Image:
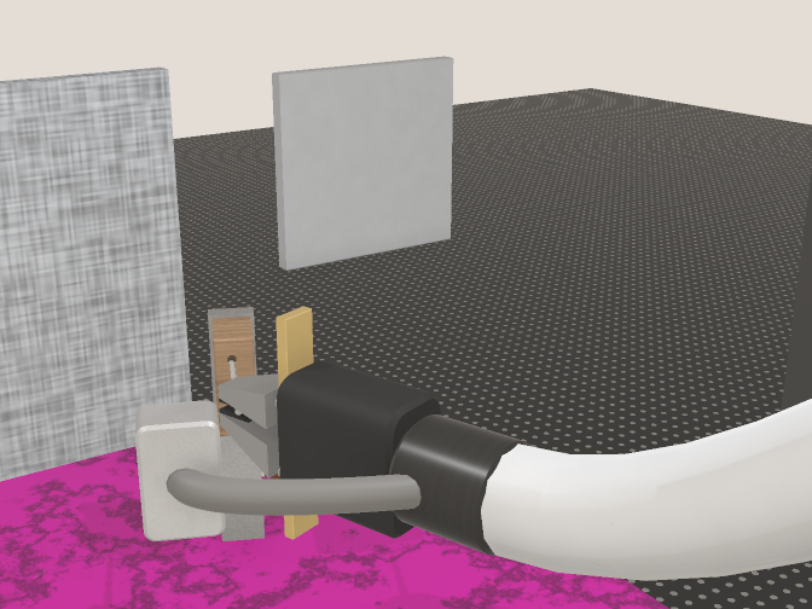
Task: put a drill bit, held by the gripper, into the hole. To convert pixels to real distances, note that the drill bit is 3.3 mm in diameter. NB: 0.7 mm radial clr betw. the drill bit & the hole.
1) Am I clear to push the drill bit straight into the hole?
Yes. It's lined up and straight, so slide it straight in.
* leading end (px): (232, 362)
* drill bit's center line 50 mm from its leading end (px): (237, 403)
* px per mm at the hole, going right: 1.9
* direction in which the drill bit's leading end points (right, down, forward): [-0.15, -0.36, 0.92]
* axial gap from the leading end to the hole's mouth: 4 mm
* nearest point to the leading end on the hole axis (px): (232, 362)
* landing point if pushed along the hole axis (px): (232, 359)
